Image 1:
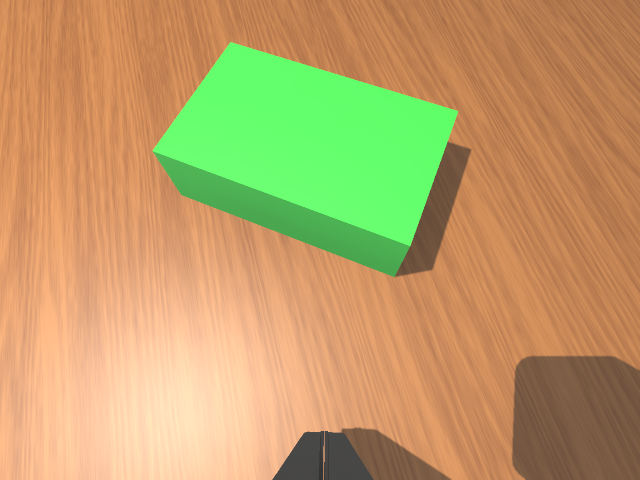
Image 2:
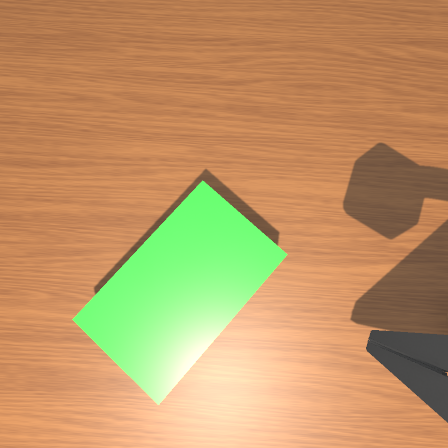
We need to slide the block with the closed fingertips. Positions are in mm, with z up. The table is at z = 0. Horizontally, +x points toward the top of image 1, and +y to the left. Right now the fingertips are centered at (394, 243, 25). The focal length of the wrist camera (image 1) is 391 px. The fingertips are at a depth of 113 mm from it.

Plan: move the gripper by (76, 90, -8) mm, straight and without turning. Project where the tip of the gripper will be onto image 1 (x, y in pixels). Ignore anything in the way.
(91, 218)

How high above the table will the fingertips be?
17 mm

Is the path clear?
Yes.

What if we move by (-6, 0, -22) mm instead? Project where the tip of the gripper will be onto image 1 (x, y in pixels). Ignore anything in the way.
(324, 455)

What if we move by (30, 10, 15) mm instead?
(287, 325)

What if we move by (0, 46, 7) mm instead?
(156, 439)

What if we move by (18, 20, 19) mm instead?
(248, 368)
